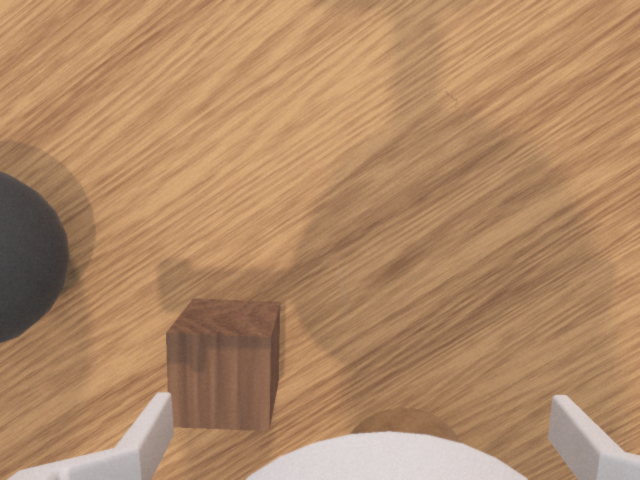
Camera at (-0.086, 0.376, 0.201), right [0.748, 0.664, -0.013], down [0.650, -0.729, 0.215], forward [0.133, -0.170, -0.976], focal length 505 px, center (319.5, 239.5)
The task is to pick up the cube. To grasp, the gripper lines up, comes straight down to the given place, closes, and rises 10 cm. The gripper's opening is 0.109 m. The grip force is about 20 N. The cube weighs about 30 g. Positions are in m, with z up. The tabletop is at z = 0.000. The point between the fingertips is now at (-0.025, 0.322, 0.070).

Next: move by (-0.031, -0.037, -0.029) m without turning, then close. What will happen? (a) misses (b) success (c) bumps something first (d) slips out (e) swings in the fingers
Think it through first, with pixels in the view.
Open fingertips: (61, 387) and (372, 389)
Their height above the table: 0.041 m
Way in: clear.
Between the pads: nothing. They close 0.004 m short of it.
Answer: a

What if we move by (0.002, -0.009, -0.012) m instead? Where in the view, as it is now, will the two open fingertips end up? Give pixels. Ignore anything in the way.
(171, 416) and (516, 418)

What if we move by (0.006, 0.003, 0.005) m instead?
(191, 432) and (580, 435)

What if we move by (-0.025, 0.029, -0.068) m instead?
(217, 236) and (488, 237)
